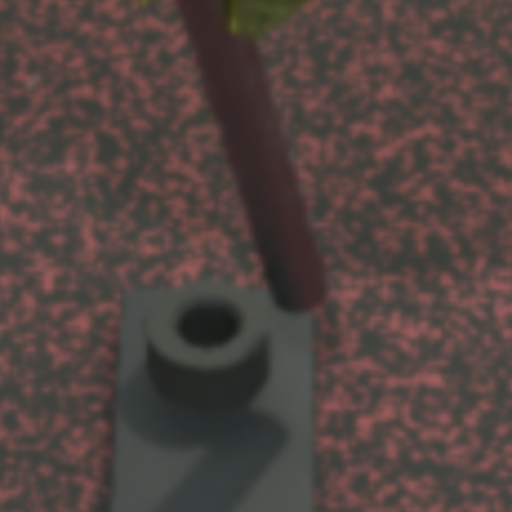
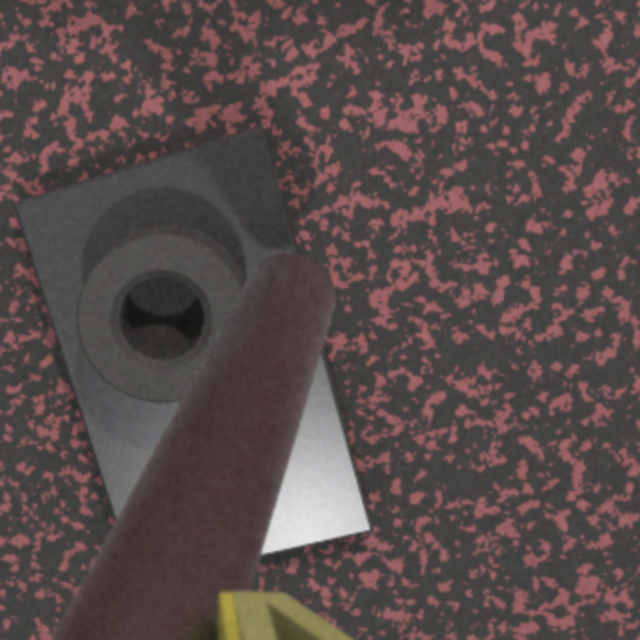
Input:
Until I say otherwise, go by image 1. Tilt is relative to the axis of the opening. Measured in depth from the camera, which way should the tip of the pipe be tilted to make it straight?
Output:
Toward the camera

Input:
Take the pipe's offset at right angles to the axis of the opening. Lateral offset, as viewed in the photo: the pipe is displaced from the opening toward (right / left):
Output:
Right

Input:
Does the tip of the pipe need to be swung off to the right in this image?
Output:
No.

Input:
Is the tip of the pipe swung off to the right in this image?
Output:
Yes.

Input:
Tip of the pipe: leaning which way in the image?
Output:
Right
